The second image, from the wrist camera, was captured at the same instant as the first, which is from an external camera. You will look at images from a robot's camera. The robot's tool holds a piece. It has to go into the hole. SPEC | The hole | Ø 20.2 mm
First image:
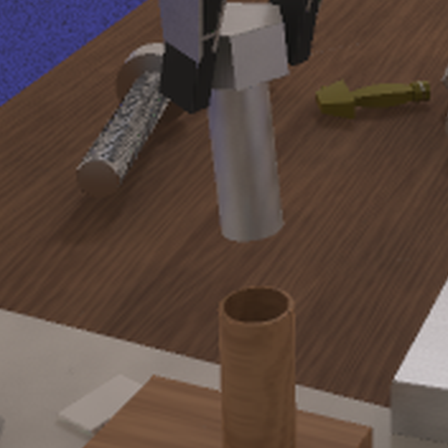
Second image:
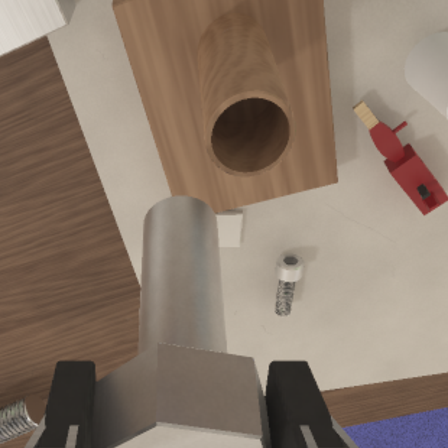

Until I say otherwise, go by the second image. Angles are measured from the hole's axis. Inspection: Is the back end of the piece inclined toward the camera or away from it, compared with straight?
The back end is inclined 6.4° away from the camera.
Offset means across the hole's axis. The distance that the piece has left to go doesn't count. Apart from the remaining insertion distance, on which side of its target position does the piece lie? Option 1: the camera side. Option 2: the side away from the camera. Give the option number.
2
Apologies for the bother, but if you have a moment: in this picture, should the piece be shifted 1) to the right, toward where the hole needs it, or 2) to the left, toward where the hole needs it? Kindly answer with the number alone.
1
